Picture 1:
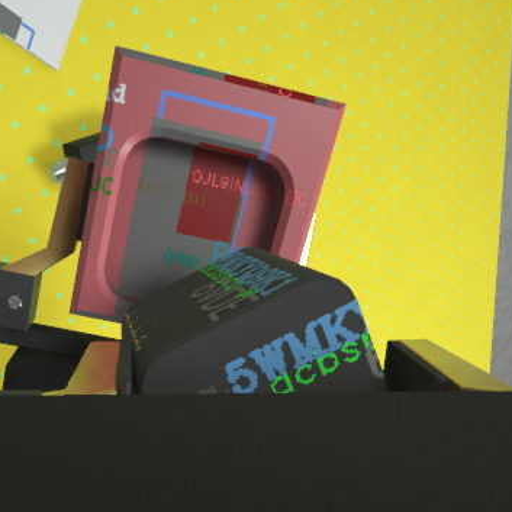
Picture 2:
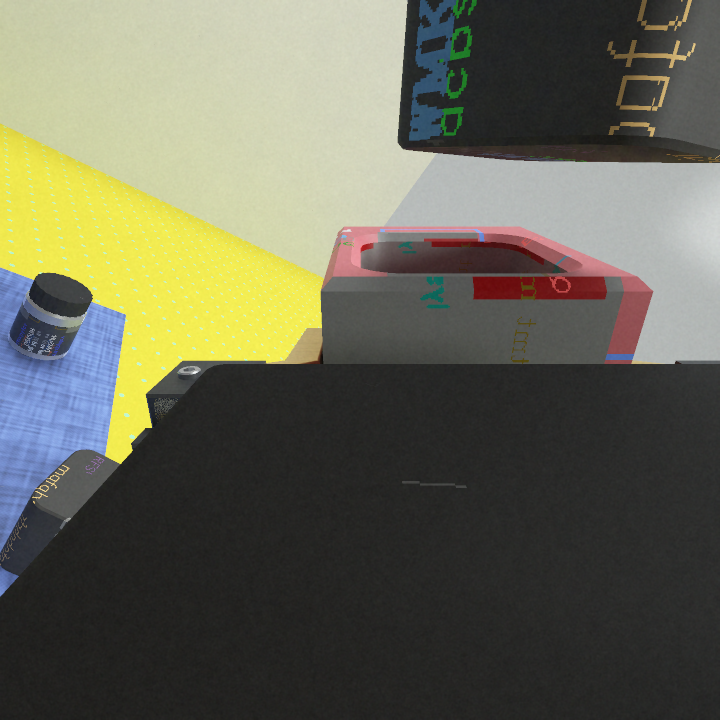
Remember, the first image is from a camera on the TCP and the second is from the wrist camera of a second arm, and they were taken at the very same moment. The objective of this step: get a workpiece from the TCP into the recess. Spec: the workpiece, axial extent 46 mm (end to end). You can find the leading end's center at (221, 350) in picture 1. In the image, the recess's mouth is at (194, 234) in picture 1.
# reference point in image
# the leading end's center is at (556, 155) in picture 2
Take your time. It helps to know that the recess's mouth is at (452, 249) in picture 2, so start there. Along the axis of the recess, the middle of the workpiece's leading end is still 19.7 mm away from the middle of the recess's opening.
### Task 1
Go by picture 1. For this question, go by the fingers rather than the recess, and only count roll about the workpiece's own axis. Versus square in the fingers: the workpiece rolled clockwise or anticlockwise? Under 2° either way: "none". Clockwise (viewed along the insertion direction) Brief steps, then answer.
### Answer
Across its leading end, its midline runs from (149, 386) to (293, 314)
Square in the fingers, that would run from (141, 353) to (298, 347)
So it's rolled about 26° anticlockwise
So: anticlockwise

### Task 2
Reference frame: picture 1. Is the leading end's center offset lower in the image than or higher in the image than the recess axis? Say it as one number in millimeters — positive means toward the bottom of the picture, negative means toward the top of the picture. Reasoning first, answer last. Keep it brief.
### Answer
Leading end at (221, 350), recess at (194, 234)
Gap along the axis ≈ 19.7 mm
Pushed straight in, it lands at (209, 330)
Its miss has a component of 96.4 px toward the bottom of the picture
Scale that way ≈ 3.69 px/mm
Offset = 96.4 / 3.69 = 26.1 mm
So: 26.1

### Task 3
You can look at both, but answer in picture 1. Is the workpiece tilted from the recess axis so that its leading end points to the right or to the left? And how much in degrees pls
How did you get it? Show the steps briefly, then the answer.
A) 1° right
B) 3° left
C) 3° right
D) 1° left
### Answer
Leading end at (221, 350)
30 mm back along its center line: (253, 388)
If it were straight, that would be at (245, 391)
The difference has a component of 7.4 px to the right
At about 4.86 px/mm, that's 7.4 / 4.86 = 1.5 mm
Its rear end leans asin(1.5 / 30) = 3° that way, so its leading end points to the left
So: B

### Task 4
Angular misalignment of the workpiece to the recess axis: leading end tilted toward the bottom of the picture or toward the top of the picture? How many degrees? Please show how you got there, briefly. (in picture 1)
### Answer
Leading end at (221, 350)
30 mm back along its center line: (253, 388)
If it were straight, that would be at (245, 391)
The difference has a component of 2.6 px toward the top of the picture
At about 4.63 px/mm, that's 2.6 / 4.63 = 0.6 mm
Its rear end leans asin(0.6 / 30) = 1° that way, so its leading end points toward the bottom of the picture
So: 1° down

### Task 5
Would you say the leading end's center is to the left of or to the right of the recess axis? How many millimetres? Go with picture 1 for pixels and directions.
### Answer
5.0 mm right

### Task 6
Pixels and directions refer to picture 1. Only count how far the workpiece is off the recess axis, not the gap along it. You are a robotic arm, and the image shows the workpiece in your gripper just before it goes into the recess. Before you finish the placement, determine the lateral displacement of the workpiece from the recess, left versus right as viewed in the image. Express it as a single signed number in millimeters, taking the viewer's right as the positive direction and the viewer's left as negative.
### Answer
+5.0 mm

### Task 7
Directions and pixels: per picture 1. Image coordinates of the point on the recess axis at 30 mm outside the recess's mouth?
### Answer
(211, 248)

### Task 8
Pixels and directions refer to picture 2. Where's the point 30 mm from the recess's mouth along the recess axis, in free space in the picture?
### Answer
(465, 100)

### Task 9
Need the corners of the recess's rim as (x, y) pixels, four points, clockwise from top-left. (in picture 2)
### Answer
(360, 234), (513, 234), (588, 271), (360, 271)

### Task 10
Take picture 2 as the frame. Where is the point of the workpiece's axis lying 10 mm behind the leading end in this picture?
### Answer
(571, 83)

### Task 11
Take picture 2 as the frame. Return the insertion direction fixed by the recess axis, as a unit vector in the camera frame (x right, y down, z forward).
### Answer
[0.00, 0.90, 0.43]

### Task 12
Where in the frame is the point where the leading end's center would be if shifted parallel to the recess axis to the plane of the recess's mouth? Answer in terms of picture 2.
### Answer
(534, 274)
